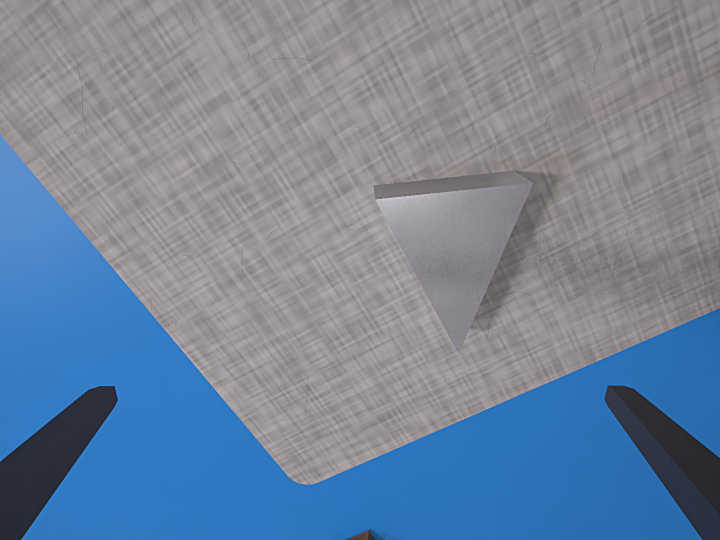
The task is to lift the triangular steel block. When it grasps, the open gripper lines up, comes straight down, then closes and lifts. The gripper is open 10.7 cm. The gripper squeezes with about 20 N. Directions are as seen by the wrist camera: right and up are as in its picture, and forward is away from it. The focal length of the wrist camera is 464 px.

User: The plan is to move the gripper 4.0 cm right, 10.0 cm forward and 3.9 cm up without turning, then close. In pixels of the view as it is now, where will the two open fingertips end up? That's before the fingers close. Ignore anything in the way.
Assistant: (329, 242) and (576, 241)

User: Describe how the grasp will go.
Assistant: It's held firmly, and lifts cleanly.

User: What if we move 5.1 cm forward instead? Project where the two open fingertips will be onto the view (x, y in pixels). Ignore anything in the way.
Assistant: (198, 351) and (523, 351)

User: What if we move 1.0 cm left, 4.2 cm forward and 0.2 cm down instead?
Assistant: (157, 364) and (502, 364)

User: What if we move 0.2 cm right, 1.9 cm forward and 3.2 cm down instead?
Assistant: (163, 498) and (577, 497)

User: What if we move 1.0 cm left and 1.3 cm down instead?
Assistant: (71, 451) and (560, 451)

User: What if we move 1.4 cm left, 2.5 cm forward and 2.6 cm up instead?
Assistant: (112, 271) and (503, 270)

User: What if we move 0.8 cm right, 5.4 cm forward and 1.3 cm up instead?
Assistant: (224, 311) and (544, 311)
